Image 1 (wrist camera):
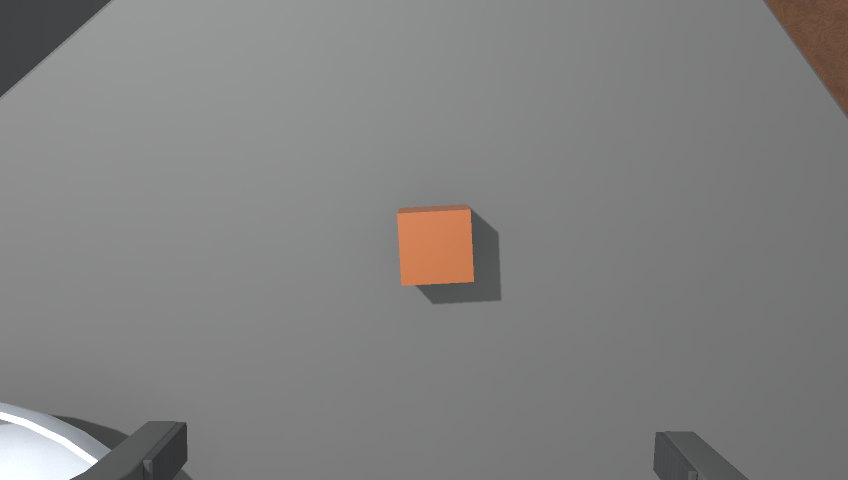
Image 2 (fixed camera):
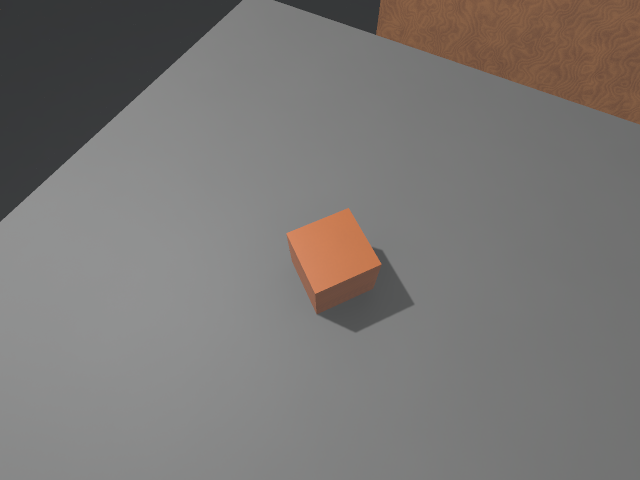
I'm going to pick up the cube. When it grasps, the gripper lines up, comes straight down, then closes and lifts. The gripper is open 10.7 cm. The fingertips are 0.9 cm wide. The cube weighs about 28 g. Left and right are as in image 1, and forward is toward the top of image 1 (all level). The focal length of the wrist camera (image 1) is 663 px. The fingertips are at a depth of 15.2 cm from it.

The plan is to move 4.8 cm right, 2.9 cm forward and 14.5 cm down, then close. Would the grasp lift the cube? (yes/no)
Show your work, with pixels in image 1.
Open fingertips: [410, 238] and [653, 243]
Their height above the table: 2.2 cm
Way in: a finger hits the cube at [406, 251].
Answer: no

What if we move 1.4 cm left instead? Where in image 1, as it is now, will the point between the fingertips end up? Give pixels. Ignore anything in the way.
[359, 445]

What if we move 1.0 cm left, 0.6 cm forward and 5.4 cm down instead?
[389, 351]

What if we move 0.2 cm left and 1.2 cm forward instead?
[410, 393]

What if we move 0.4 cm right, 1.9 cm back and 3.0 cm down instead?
[434, 462]
